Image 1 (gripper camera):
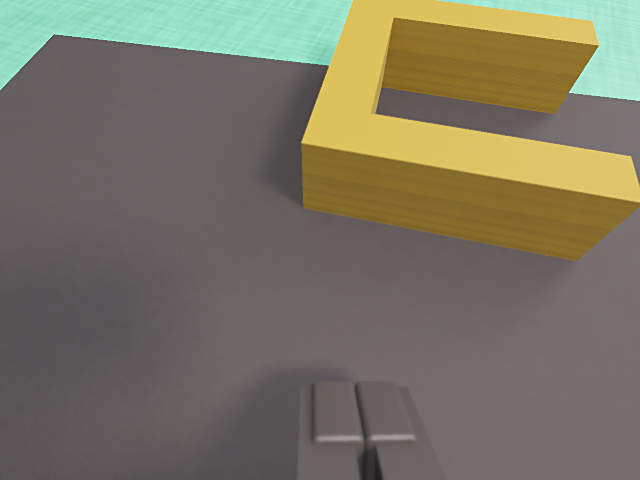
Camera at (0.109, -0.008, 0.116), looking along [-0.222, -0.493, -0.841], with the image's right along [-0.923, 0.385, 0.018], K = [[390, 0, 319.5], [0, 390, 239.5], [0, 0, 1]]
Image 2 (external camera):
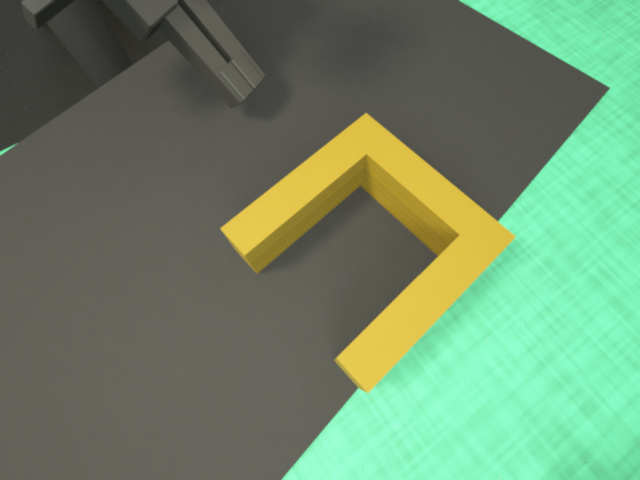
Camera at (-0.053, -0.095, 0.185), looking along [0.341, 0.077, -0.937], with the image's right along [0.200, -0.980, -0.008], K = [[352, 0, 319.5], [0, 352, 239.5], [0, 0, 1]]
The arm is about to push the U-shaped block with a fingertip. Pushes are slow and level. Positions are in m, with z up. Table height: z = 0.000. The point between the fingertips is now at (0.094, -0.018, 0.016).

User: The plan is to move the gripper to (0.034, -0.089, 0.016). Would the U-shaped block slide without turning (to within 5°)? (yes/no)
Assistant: yes

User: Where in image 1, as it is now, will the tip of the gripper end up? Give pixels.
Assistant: (420, 151)

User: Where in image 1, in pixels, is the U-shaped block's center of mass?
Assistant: (430, 106)

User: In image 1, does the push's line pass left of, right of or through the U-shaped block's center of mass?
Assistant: Through it
